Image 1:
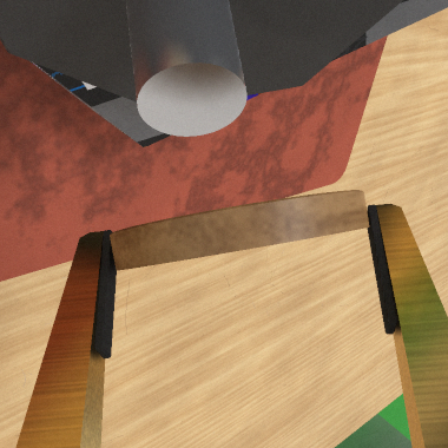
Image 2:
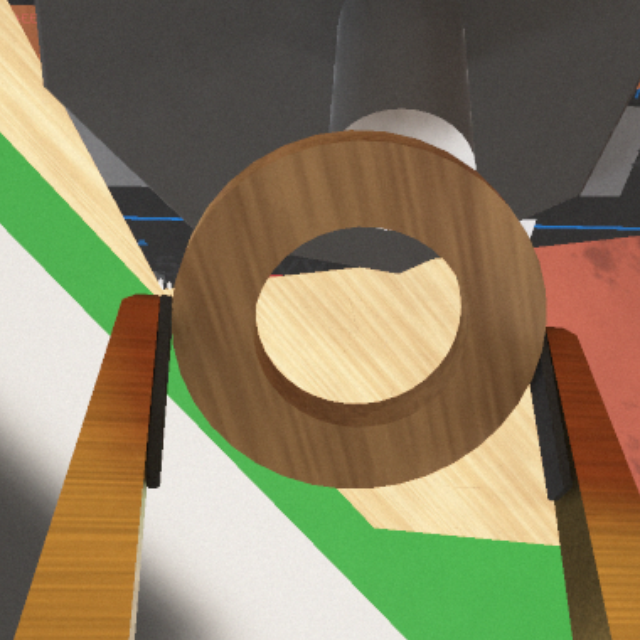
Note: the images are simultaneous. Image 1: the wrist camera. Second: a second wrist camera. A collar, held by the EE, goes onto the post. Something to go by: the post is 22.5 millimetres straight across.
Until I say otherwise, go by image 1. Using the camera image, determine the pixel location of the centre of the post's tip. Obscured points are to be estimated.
(192, 102)
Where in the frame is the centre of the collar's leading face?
(237, 213)
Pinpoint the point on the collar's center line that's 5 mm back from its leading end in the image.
(241, 240)
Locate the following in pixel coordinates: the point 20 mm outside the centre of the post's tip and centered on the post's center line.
(205, 186)
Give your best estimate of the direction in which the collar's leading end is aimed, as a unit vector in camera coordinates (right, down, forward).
[-0.17, -0.98, -0.07]
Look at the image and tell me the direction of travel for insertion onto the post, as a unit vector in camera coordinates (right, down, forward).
[-0.16, -0.92, 0.37]
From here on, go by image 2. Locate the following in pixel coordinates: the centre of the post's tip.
(400, 174)
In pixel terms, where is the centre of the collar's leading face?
(359, 313)
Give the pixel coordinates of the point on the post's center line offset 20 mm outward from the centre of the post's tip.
(400, 268)
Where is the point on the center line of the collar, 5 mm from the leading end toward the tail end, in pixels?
(361, 328)
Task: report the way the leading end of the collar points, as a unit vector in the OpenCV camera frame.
[-0.09, -0.47, 0.88]
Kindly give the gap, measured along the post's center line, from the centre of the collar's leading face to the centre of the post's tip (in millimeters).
28
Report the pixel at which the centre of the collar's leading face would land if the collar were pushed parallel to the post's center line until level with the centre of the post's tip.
(364, 176)
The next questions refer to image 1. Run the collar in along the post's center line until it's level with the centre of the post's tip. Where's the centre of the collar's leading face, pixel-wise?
(216, 92)
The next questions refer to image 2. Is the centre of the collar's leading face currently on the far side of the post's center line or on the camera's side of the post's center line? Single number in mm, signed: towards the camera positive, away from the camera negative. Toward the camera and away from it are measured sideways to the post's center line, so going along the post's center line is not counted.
-1
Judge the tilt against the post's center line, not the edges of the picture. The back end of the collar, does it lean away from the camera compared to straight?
No
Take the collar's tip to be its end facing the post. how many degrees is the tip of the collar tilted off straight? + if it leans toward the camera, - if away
-25°
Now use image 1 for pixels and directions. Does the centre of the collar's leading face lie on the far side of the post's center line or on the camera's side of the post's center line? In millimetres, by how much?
2 mm to the camera's side
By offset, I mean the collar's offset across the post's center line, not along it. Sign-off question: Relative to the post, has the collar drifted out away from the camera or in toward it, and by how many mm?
In toward the camera, 2 mm
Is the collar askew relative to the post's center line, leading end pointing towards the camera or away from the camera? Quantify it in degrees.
26° towards
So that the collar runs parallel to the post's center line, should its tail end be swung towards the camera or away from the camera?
towards
